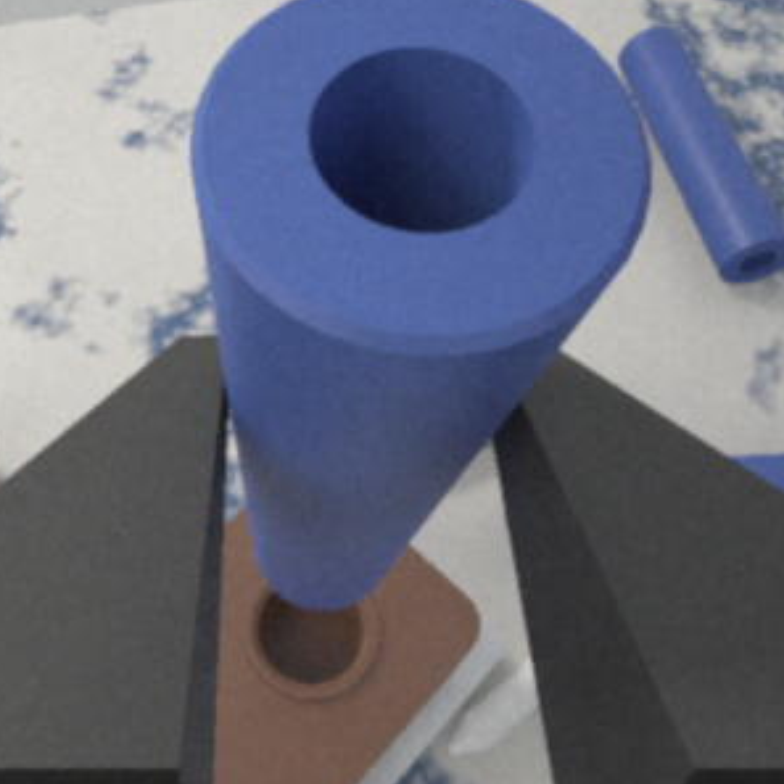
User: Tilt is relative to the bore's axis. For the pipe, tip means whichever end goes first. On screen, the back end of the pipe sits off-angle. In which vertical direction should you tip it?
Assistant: Up
